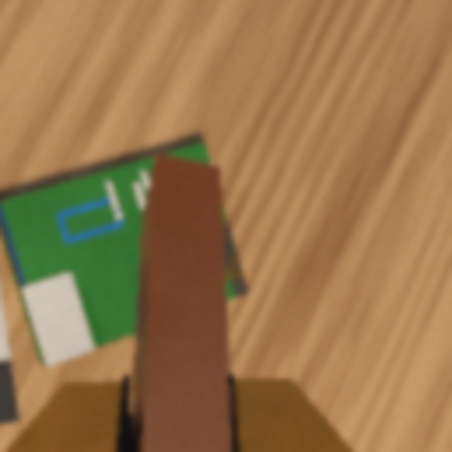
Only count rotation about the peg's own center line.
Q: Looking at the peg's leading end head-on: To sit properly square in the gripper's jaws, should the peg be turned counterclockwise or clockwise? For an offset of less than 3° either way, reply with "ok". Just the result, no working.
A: Clockwise
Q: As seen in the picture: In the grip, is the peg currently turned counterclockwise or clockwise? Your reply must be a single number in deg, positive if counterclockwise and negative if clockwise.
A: -13.2
